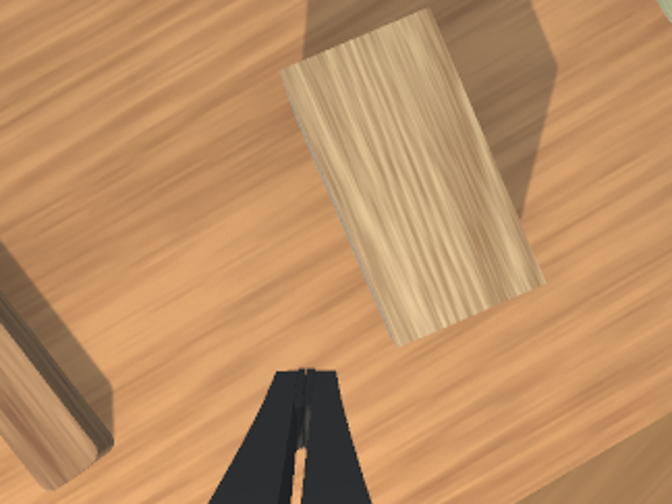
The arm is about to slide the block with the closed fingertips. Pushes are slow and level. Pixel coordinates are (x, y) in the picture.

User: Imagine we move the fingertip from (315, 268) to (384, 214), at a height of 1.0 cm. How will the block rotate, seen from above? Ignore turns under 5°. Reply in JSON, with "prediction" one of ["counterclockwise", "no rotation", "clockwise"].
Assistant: {"prediction": "no rotation"}
